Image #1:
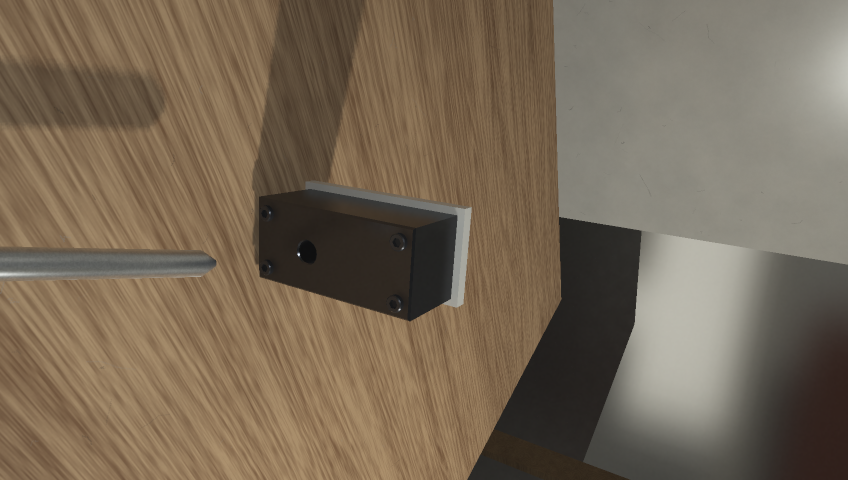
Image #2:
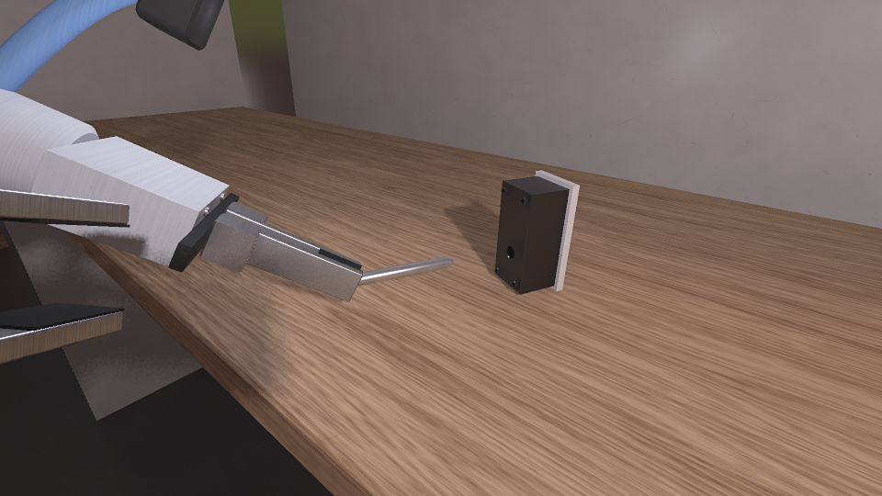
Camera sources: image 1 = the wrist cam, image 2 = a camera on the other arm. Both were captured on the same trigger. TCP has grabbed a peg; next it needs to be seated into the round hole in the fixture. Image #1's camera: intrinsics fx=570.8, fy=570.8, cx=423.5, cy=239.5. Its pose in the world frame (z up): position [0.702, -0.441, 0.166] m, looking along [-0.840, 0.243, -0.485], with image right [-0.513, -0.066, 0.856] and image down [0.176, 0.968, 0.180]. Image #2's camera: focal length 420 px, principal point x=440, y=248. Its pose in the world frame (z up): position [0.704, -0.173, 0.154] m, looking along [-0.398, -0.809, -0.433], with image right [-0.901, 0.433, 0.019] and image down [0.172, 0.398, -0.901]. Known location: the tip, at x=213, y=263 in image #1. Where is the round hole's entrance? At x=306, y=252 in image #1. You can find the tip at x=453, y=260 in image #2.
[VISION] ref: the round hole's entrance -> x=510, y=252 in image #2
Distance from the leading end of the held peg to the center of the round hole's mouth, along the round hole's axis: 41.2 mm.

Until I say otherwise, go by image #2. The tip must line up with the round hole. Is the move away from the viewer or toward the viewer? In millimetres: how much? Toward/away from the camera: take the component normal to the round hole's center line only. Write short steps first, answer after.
Image #2: tip at x=453, y=260, round hole at x=510, y=252
Image #1: tip at x=213, y=263, round hole at x=306, y=252
Let g be the gap along the axis, d the offset away from image #2's camera, and s the offset downward in image #2
s ≈ -2.3 mm
In image #2 it looks 37.0 mm out along the axis: 0.84 g + 0.54 d = 37.0
In image #1 it looks -4.4 mm across the axis (down is positive): -0.99 d + 0.14 s = -4.4
Solving: g = 41.4 mm, d = 4.1 mm
Answer: Toward, 4.1 mm

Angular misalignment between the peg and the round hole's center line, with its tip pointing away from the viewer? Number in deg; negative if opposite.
-13
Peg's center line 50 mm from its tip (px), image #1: x=26, y=263
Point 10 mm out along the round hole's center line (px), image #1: x=287, y=257
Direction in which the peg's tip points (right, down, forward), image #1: [0.57, 0.03, 0.82]
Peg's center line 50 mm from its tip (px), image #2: x=376, y=275
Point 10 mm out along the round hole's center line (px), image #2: x=497, y=255
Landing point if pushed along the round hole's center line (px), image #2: x=506, y=249
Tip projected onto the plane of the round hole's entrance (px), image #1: x=306, y=239

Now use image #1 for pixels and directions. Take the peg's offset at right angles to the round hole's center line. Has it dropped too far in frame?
No
